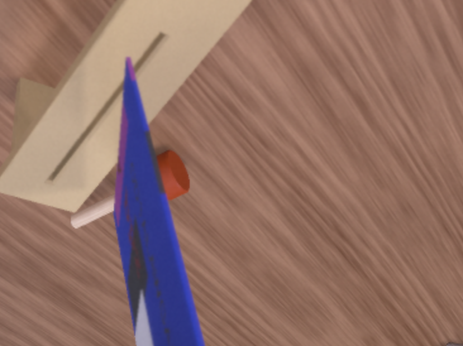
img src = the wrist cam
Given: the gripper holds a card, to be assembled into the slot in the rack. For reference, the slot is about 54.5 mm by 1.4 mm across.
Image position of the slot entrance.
(102, 115)

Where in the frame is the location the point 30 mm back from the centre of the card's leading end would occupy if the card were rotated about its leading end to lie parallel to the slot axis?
(133, 287)

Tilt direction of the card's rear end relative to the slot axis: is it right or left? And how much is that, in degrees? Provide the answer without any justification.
right, 6°

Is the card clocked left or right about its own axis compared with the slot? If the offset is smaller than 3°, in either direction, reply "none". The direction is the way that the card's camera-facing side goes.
left

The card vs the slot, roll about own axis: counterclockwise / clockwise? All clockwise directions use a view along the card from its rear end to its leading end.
counterclockwise

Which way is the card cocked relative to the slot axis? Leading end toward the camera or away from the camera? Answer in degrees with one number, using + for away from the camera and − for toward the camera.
-2

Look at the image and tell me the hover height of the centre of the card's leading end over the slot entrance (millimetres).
7.5 mm

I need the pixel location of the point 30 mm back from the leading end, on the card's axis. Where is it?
(151, 288)

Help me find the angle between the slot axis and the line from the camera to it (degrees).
51°

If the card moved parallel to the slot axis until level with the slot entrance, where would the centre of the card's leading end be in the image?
(118, 115)

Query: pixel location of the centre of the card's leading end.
(120, 142)
